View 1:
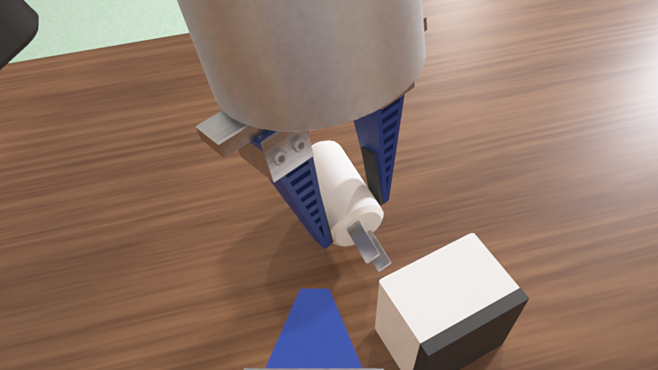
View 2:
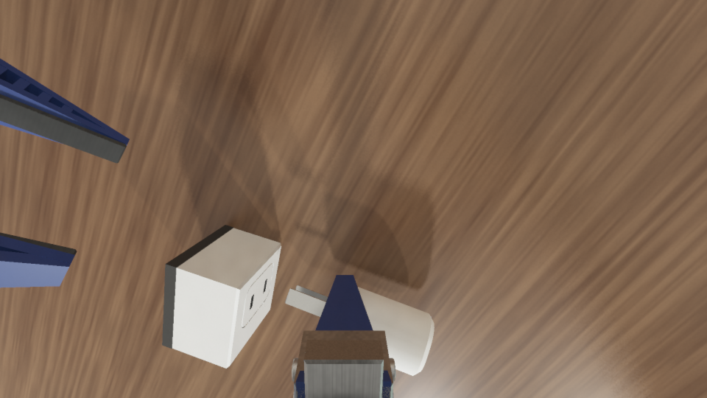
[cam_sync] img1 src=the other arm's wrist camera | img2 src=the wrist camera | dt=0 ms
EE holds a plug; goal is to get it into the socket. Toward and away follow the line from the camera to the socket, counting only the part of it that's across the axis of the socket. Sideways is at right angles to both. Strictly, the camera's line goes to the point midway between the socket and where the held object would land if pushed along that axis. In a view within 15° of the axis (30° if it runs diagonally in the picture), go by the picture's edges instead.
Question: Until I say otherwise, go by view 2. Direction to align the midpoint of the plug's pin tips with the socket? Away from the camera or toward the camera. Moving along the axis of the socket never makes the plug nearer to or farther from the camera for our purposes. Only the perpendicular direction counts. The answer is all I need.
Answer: away
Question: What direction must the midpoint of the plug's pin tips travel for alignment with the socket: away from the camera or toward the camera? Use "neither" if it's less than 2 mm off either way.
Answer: away
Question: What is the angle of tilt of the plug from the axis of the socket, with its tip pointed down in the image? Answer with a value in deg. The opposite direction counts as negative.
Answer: -2
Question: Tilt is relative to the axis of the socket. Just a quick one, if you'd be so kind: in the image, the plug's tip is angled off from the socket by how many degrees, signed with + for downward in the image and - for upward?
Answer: -2°
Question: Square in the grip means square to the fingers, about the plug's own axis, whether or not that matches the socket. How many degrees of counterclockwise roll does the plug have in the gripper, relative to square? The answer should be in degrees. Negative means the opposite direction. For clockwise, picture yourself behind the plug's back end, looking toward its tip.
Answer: -27
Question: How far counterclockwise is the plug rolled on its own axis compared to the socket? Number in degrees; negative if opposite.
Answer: -27
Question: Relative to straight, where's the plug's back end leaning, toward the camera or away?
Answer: It's leaning away from the camera.
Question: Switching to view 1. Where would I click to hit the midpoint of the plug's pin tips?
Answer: (379, 263)
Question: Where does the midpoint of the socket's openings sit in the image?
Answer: (411, 286)
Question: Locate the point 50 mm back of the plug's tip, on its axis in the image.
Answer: (326, 175)
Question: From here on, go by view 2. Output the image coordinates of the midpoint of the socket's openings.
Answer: (258, 293)
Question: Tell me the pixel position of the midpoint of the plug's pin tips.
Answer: (291, 293)
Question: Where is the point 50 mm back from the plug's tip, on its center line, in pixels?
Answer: (400, 335)
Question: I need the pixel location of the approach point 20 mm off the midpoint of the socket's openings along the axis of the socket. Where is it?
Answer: (300, 307)
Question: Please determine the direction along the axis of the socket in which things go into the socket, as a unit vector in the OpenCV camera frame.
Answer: [-0.95, -0.28, 0.12]
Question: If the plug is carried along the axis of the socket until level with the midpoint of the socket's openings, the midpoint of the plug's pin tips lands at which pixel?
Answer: (260, 283)
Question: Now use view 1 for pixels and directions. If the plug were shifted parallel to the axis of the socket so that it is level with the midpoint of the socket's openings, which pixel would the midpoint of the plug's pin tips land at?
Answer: (399, 292)
